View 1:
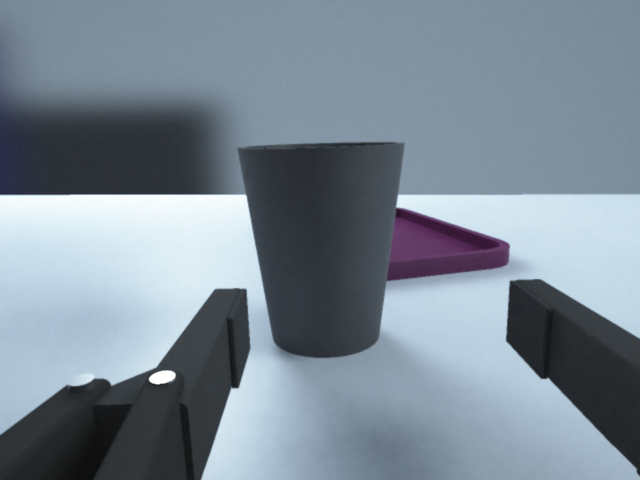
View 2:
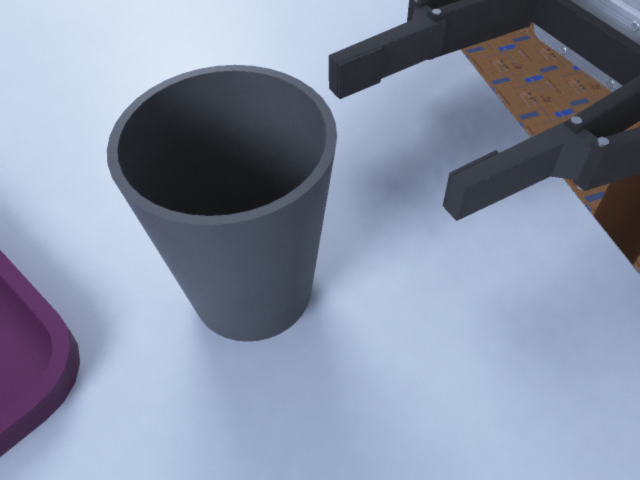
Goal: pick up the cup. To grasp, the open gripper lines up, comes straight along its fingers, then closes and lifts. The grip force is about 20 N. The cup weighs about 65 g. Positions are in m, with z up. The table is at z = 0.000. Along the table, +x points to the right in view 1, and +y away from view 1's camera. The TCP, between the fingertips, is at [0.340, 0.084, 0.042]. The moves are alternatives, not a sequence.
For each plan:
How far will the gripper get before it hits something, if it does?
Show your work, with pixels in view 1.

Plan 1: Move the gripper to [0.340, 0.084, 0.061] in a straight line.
Path of the gripper's tip: [378, 314] to [378, 256]
Height above the table: 0.042 m to 0.061 m
Nothing is in the way.
Answer: All the way

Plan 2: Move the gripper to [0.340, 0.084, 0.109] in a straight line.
Path of the gripper's tip: [378, 314] to [378, 95]
Height above the table: 0.042 m to 0.109 m
Nothing is in the way.
Answer: All the way
